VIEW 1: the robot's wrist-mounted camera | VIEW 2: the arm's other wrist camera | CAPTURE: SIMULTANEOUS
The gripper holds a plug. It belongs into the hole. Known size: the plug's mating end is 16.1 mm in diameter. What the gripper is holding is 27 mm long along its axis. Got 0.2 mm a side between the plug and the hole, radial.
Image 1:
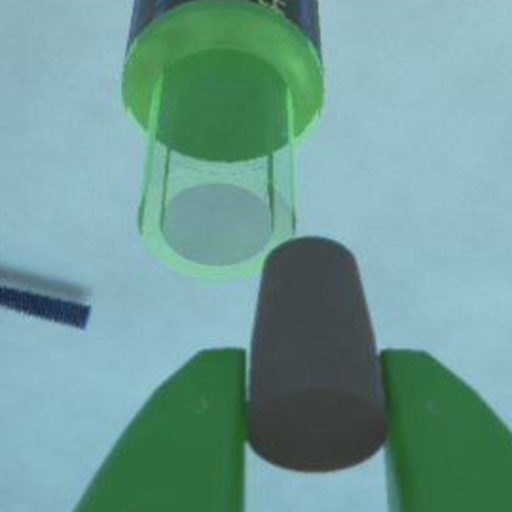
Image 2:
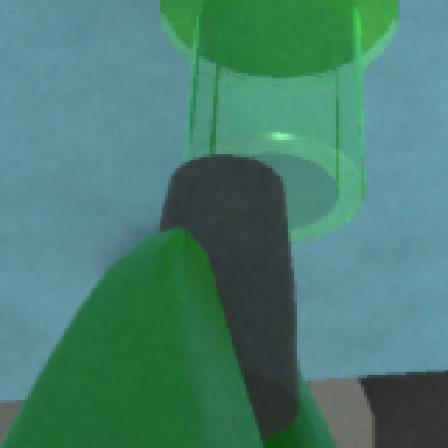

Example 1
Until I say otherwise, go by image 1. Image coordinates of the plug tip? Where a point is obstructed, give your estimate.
(309,270)
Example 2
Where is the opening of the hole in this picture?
(216,226)
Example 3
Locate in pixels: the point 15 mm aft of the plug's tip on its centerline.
(313,354)
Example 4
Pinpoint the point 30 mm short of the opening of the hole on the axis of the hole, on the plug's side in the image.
(209,393)
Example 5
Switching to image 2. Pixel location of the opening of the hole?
(272,193)
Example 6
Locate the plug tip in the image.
(226,189)
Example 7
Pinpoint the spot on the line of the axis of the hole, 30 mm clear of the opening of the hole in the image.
(265,411)
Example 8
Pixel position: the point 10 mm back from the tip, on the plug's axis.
(222,263)
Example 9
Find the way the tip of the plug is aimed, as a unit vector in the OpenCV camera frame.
[0.09, -0.80, 0.60]
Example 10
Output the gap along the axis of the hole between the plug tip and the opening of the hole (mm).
9 mm
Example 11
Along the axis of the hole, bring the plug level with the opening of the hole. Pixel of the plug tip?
(229,131)
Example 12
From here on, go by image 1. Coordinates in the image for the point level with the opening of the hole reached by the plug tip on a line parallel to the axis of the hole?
(307,228)
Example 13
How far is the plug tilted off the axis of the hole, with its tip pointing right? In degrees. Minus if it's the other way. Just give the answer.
0
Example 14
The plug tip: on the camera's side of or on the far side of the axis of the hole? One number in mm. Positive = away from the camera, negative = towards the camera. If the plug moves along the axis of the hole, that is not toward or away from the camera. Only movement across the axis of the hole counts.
0
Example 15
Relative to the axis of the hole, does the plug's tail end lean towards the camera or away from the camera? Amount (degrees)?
0°
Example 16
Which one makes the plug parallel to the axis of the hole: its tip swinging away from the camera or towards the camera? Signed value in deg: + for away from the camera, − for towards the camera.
0
